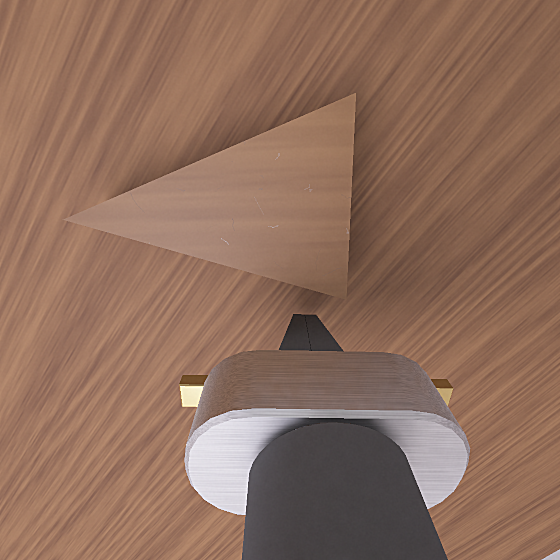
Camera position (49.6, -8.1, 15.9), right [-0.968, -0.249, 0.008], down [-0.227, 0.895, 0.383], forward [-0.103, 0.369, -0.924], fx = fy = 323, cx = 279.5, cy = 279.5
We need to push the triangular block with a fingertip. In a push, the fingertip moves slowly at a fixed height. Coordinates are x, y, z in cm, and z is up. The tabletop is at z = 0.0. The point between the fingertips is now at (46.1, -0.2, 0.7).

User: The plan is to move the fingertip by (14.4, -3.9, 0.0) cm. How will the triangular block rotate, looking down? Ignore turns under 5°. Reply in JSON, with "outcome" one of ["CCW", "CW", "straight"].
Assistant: {"outcome": "straight"}
